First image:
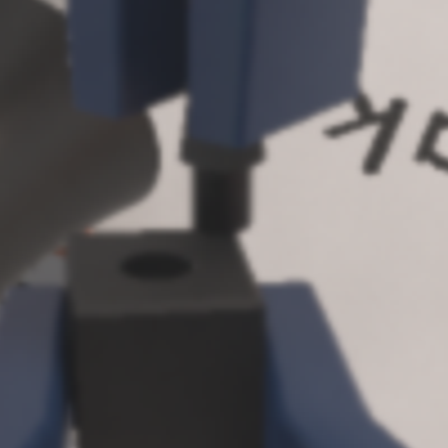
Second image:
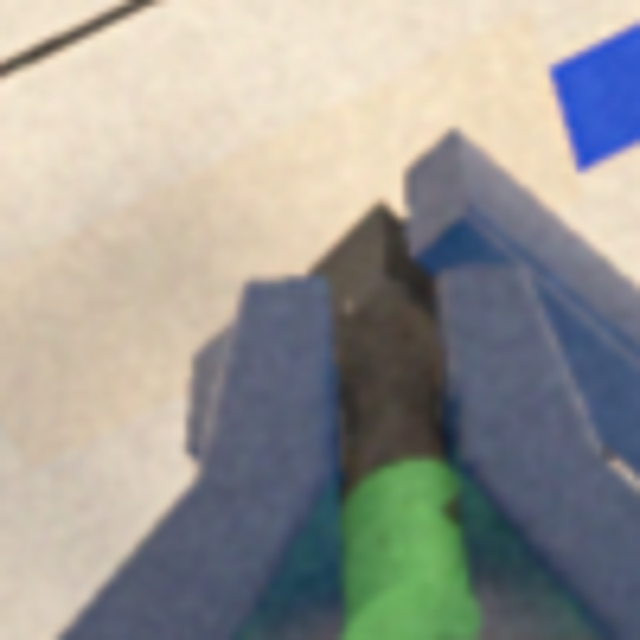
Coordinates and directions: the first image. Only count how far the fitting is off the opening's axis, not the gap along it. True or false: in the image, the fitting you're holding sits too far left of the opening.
False

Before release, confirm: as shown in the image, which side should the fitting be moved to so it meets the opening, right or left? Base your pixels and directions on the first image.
Left

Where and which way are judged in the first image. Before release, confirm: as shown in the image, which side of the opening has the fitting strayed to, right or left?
Right

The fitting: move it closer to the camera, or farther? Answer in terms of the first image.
Closer

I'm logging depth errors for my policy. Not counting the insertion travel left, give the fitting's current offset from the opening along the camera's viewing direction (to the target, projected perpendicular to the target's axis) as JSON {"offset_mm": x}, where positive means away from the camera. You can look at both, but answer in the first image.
{"offset_mm": 8}
